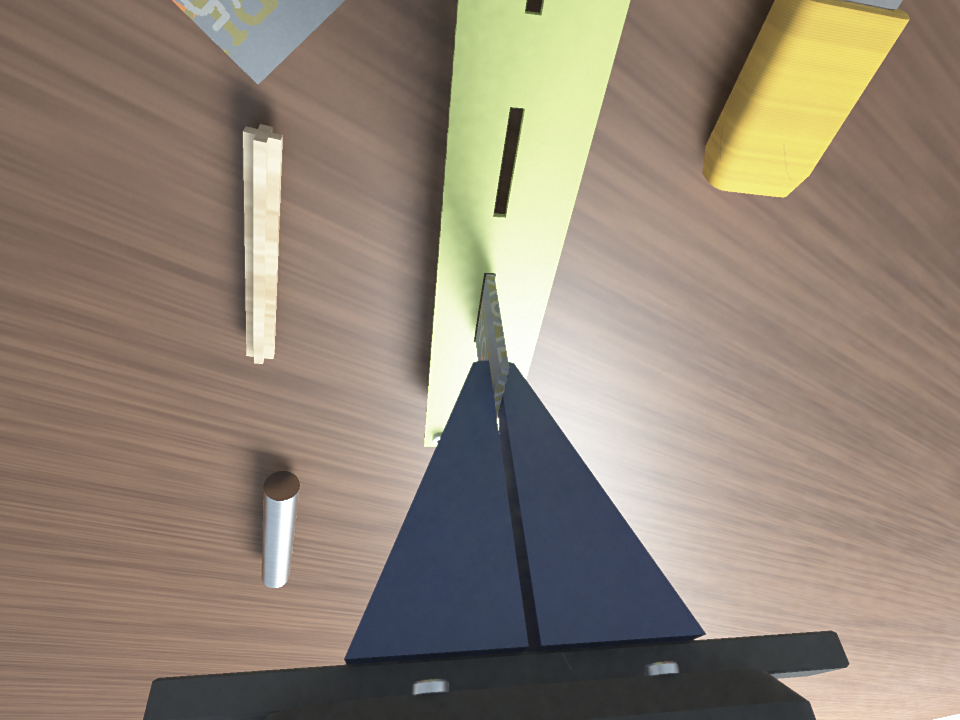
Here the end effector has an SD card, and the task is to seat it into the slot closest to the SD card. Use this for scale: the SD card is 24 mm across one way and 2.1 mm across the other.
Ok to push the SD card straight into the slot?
Yes. It's lined up and straight, so slide it straight in.
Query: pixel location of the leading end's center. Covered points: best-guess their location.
(484, 309)
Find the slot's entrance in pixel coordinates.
(484, 309)
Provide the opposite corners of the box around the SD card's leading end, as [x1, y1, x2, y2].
[475, 273, 494, 340]
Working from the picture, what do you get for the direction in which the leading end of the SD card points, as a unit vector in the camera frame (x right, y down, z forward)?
[-0.10, -0.73, 0.67]
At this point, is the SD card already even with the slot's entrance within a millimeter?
Yes
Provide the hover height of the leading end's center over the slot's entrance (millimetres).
0.2
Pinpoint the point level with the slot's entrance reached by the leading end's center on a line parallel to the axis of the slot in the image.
(484, 308)
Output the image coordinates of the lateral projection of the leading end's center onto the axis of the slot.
(484, 310)
